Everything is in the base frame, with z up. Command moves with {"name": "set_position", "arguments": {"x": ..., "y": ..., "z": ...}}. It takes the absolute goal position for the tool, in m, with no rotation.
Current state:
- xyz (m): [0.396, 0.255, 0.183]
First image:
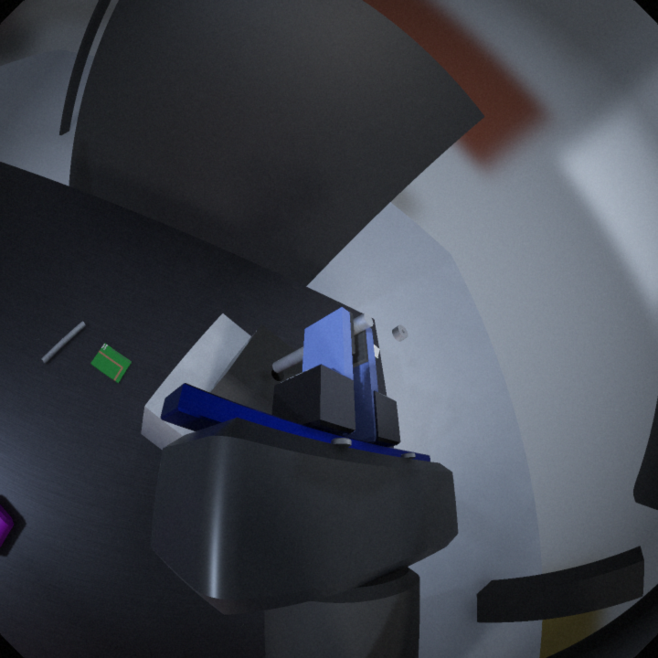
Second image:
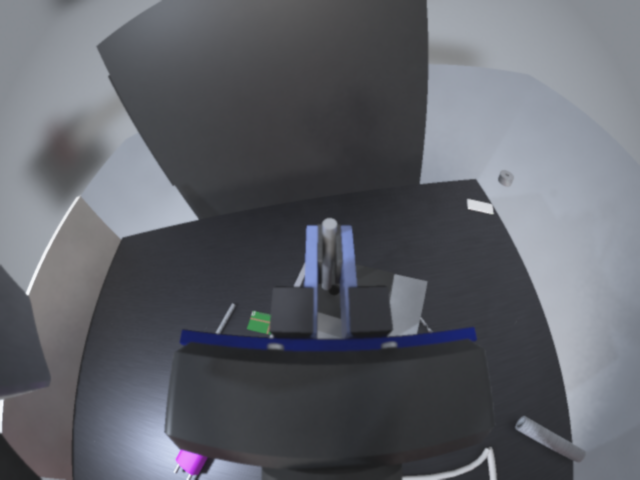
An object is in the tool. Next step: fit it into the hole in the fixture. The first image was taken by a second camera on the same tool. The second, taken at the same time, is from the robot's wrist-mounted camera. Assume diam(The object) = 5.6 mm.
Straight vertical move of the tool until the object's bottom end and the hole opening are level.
{"name": "set_position", "arguments": {"x": 0.396, "y": 0.255, "z": 0.177}}
